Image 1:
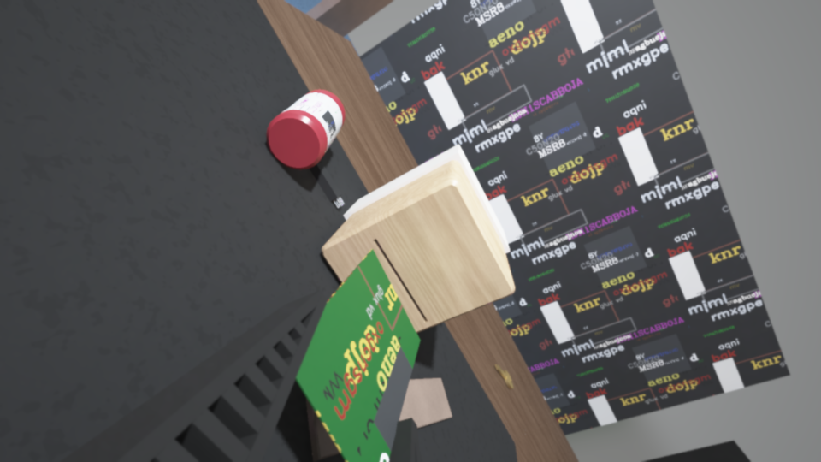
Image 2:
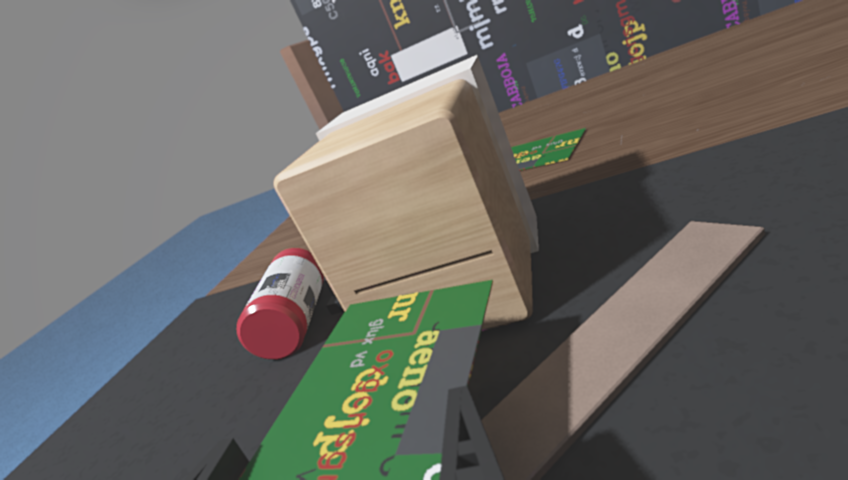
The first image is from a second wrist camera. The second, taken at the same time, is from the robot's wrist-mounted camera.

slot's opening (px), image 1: (401, 282)
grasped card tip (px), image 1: (396, 295)
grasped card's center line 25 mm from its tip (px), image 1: (384, 321)
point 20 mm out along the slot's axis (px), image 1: (394, 302)
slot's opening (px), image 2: (420, 273)
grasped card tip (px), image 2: (417, 293)
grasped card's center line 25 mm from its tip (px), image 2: (395, 340)
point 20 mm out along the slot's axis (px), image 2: (409, 304)
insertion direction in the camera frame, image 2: [0.17, -0.45, 0.88]
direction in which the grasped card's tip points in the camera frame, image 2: [0.25, -0.48, 0.84]
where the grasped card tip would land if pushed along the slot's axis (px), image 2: (423, 275)
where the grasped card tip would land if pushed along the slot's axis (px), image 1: (400, 284)
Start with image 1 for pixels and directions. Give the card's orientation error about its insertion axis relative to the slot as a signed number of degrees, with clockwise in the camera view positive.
3°
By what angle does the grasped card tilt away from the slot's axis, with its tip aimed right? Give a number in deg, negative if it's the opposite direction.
+4
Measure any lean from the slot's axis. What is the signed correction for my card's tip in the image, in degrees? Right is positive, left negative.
-4°
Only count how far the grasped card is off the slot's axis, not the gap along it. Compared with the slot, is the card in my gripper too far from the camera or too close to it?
It's too far from the camera.
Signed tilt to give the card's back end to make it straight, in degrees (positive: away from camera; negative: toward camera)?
+4°
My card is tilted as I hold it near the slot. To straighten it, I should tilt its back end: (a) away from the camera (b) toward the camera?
a
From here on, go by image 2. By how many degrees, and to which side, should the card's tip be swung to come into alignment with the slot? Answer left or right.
4 degrees, left
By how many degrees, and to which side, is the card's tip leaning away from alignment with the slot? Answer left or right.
4 degrees, right
